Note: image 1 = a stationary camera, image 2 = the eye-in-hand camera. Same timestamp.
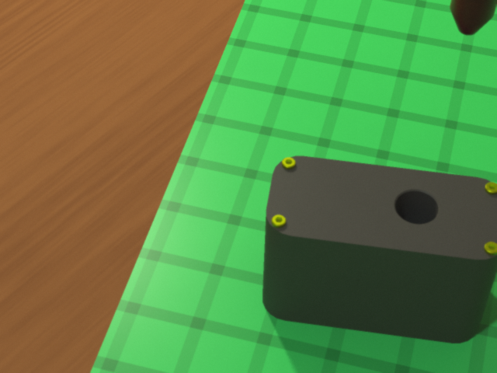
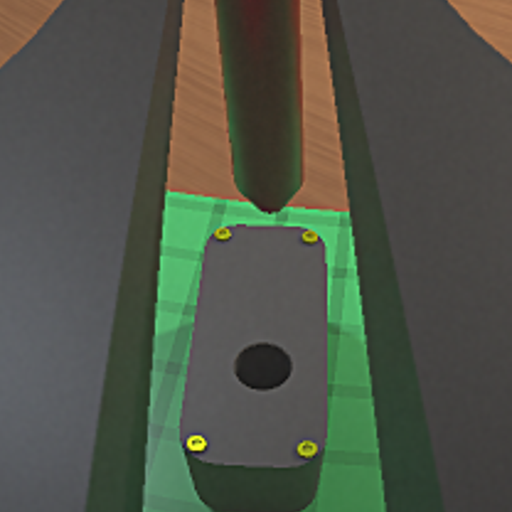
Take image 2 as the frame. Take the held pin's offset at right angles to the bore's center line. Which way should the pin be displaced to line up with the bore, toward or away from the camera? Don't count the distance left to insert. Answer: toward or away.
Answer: away
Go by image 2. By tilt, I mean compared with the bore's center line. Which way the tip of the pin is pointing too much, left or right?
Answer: It points too much to the right.
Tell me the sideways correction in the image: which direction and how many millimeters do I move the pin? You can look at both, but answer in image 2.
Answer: Left, 2.3 mm
